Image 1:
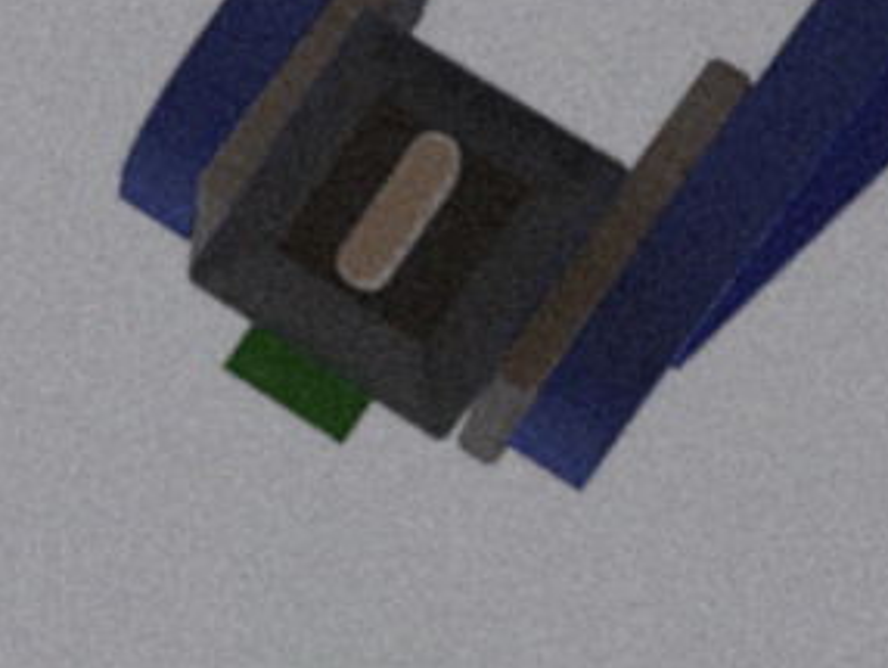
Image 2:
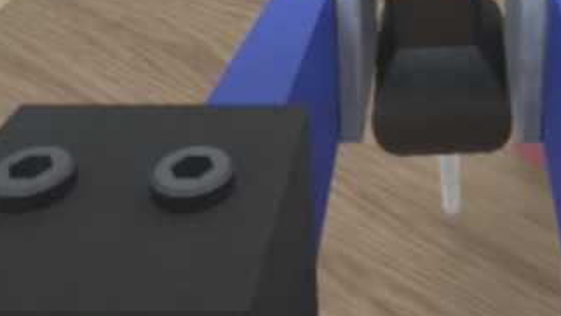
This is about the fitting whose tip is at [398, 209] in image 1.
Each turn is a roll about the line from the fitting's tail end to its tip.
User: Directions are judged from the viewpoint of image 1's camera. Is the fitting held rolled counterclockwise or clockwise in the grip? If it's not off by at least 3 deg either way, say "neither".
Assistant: neither
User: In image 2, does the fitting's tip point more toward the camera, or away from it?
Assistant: away
